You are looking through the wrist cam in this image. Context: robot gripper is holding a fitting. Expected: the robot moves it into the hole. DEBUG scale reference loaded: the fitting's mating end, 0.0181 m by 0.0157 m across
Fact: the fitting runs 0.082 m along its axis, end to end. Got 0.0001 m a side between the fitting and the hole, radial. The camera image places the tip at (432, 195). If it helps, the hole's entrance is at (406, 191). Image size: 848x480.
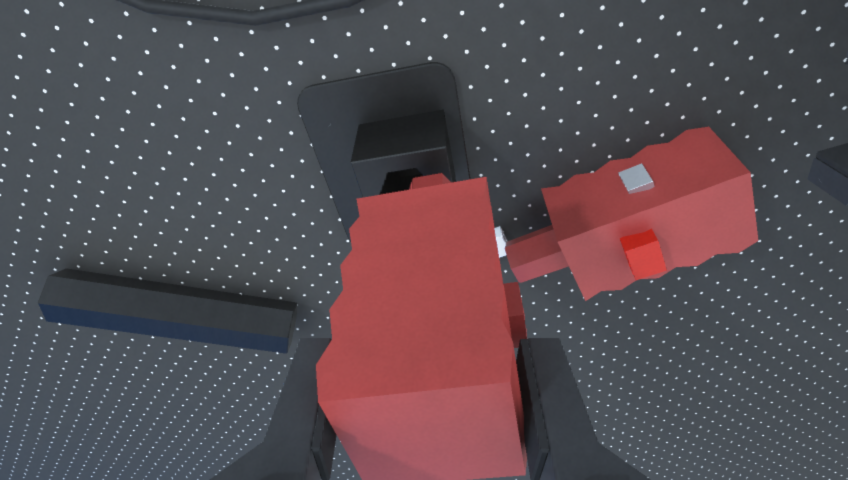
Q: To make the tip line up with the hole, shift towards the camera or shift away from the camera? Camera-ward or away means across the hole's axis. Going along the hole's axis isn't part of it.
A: away

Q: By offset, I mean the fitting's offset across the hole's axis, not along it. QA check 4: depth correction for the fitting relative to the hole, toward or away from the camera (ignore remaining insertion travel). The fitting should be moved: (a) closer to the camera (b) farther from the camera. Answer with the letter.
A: b

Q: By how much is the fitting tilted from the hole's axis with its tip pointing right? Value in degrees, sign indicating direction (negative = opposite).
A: 1

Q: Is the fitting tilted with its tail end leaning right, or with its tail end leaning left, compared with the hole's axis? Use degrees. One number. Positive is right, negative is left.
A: -1

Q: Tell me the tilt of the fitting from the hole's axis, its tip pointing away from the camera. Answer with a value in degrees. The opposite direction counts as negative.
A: 4
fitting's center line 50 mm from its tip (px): (431, 311)
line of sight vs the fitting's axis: 32°
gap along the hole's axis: 7 mm
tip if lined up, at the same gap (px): (406, 204)
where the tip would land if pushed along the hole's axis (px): (432, 182)
